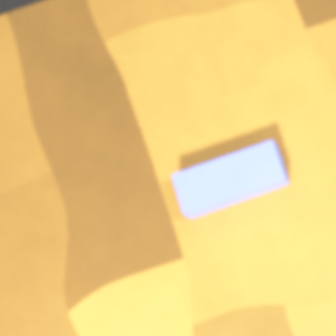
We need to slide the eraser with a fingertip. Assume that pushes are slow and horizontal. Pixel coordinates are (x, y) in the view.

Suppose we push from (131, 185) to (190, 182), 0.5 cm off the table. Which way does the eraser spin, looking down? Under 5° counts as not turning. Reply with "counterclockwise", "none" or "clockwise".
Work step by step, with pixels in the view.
In the view, it goes mostly right.
The center of mass is at (231, 179).
The push's line passes through the center of mass.
Pushing right, through the center of mass, slides it with almost no turn.
Answer: none
